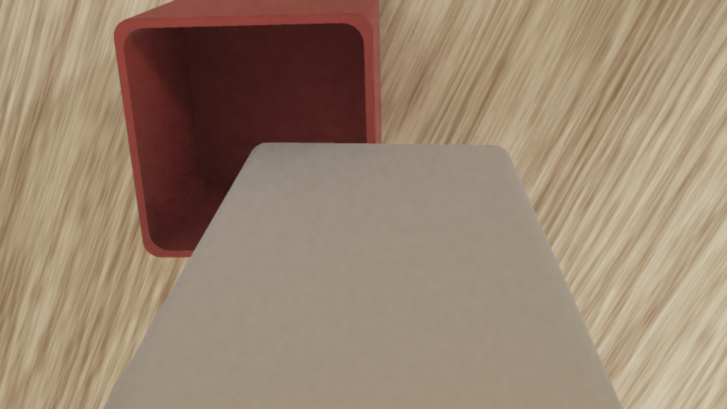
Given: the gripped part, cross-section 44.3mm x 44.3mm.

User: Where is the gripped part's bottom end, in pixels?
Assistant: (379, 262)
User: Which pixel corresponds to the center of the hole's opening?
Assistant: (251, 143)
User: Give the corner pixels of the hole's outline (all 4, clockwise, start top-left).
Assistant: (120, 28), (363, 22), (369, 247), (151, 251)
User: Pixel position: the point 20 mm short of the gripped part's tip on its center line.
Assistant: (376, 319)
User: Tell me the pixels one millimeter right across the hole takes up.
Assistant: 5.1
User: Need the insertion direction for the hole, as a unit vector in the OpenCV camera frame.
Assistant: [0.03, -0.35, 0.94]
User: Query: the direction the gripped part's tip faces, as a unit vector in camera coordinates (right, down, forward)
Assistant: [0.04, -0.37, 0.93]
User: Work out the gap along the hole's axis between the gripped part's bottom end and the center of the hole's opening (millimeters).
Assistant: 21.5
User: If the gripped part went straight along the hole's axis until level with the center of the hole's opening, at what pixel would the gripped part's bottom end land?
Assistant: (380, 218)
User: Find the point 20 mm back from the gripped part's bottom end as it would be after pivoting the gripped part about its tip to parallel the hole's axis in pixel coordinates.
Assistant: (377, 317)
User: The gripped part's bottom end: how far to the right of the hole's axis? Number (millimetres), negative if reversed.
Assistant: 29.0
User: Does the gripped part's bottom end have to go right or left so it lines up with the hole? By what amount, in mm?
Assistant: 29.0 mm left
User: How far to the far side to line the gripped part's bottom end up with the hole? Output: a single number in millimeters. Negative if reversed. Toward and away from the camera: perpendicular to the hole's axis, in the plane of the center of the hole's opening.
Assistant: -8.1
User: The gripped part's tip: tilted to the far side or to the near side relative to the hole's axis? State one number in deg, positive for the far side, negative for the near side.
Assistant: -1
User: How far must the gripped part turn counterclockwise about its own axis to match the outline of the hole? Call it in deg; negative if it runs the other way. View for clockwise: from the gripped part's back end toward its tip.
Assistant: 2
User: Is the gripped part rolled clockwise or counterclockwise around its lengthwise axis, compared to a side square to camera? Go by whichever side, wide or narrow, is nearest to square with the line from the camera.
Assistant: counterclockwise
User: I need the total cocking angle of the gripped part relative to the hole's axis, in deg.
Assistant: 1
